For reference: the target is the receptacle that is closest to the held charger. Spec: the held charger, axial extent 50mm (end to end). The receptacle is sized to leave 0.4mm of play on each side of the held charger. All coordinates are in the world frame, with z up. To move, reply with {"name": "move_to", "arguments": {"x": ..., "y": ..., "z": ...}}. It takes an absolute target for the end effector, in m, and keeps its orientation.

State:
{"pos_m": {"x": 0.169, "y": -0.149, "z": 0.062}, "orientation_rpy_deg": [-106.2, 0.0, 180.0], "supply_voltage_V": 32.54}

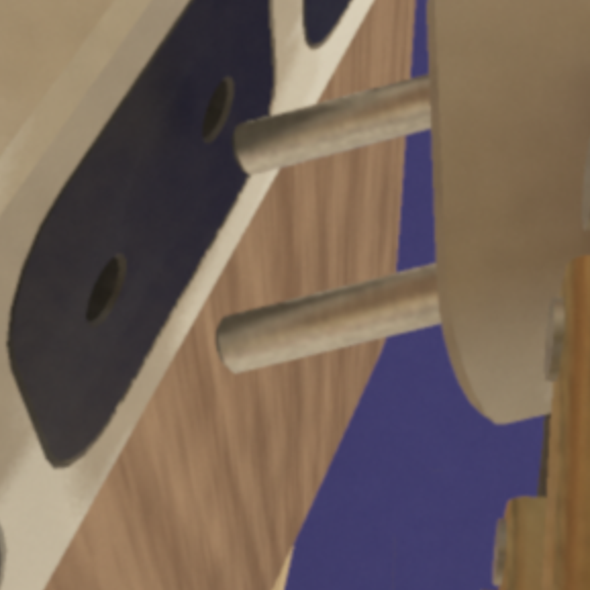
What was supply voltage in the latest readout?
32.54 V
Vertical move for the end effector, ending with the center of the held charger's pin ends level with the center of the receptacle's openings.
{"name": "move_to", "arguments": {"x": 0.169, "y": -0.149, "z": 0.055}}
